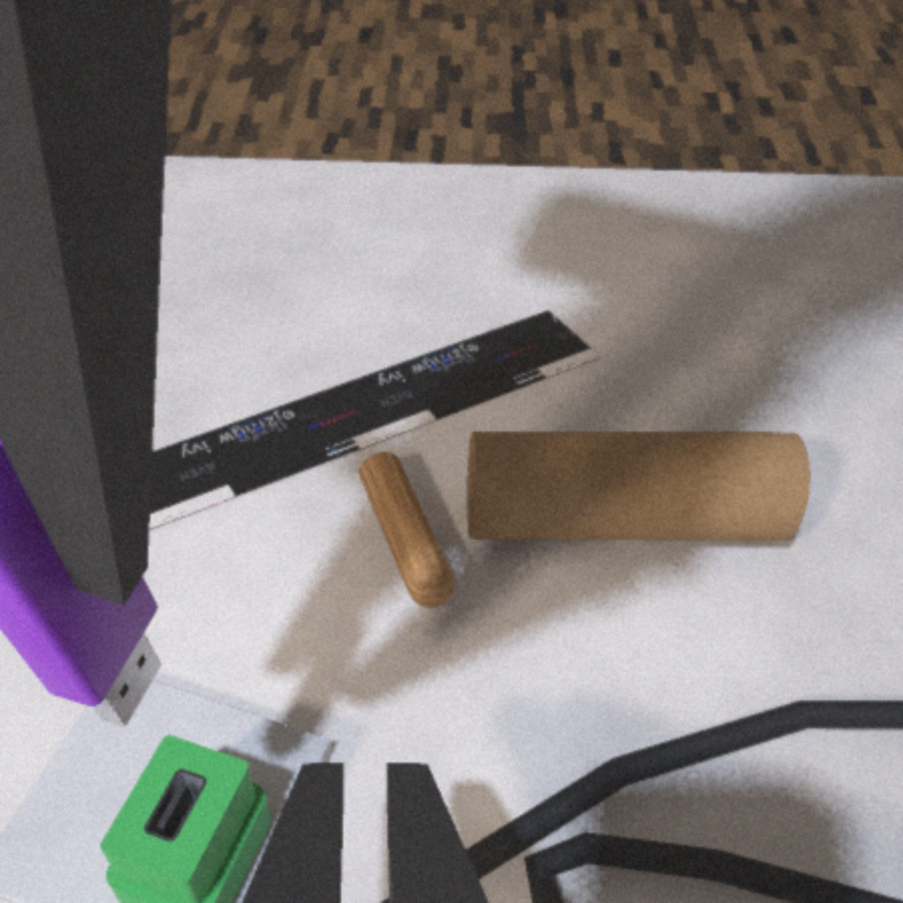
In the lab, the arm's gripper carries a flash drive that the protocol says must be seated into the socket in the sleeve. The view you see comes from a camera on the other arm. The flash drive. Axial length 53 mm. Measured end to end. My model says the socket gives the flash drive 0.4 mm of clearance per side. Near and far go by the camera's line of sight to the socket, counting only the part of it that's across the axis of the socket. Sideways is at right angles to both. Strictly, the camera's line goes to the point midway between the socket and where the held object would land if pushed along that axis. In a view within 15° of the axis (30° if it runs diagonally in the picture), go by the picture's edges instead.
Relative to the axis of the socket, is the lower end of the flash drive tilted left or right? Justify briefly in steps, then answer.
Lower end at (132, 691)
30 mm back along its center line: (56, 571)
If it were straight, that would be at (82, 564)
The difference has a component of 27.0 px left
At about 8.09 px/mm, that's 27.0 / 8.09 = 3.3 mm
Its top leans asin(3.3 / 30) = 6° that way, so its lower end points right
Final answer: right
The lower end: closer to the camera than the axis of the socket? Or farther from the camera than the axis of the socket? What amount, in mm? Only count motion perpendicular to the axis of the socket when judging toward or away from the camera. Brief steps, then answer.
Lower end at (132, 691), socket at (175, 804)
Gap along the axis ≈ 36.8 mm
Pushed straight in, it lands at (175, 800)
Its miss has a component of 4.2 px farther from the camera
Scale that way ≈ 4.75 px/mm
Offset = 4.2 / 4.75 = 0.9 mm
Final answer: 0.9 mm farther
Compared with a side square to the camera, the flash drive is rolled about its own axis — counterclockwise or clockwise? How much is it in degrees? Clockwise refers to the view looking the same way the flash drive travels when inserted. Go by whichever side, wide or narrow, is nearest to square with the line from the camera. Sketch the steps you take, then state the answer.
Across its lower end, its midline runs from (113, 724) to (150, 660)
Square to the camera, that would run from (97, 712) to (166, 671)
So it's rolled about 35° counterclockwise
Final answer: 35° counterclockwise
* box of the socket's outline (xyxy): [146, 771, 204, 839]
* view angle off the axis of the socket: 29°
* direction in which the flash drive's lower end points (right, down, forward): [0.12, 0.56, 0.82]
